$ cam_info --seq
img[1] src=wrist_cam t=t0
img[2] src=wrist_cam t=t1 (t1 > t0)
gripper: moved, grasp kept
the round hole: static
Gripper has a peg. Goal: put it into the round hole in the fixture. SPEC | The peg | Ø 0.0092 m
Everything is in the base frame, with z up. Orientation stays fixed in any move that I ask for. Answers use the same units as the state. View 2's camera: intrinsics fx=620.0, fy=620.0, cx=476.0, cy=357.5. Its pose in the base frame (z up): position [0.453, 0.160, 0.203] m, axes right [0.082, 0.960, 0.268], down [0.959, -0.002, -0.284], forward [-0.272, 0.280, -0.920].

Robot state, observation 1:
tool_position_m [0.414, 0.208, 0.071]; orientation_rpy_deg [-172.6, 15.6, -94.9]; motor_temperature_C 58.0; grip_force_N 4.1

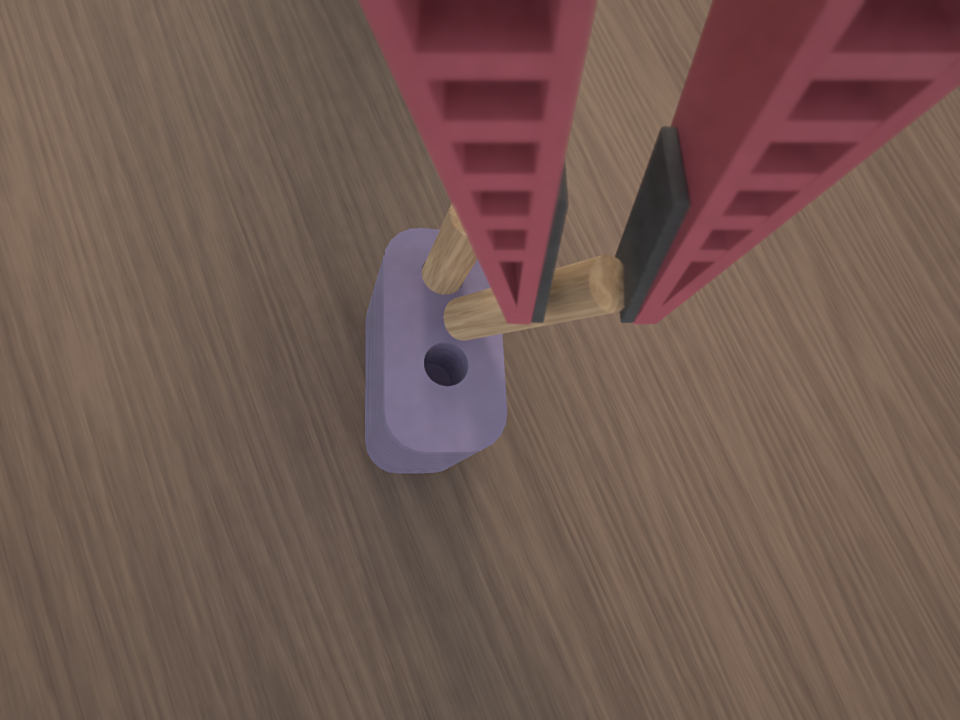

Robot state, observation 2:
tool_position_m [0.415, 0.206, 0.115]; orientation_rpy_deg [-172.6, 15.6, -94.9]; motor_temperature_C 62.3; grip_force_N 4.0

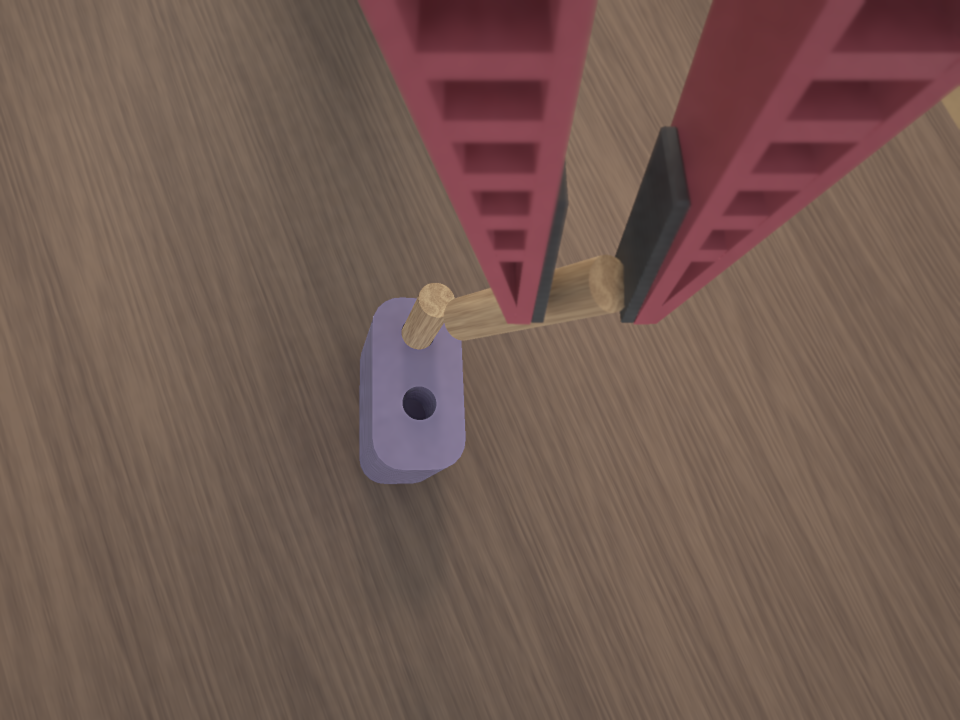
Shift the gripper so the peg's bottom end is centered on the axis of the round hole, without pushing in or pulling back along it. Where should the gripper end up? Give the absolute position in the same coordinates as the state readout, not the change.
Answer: [0.423, 0.205, 0.115]

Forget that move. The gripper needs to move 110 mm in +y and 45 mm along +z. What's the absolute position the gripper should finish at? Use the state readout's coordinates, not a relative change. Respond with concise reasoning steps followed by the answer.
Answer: Now at [0.415, 0.206, 0.115]
Move by [0.000, 0.110, 0.045]
x: 0.415 + 0.000 = 0.415
y: 0.206 + 0.110 = 0.316
z: 0.115 + 0.045 = 0.160
=> [0.415, 0.316, 0.160]

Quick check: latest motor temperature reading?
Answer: 62.3 C

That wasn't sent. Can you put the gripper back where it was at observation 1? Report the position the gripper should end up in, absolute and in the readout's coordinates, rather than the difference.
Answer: [0.414, 0.208, 0.071]
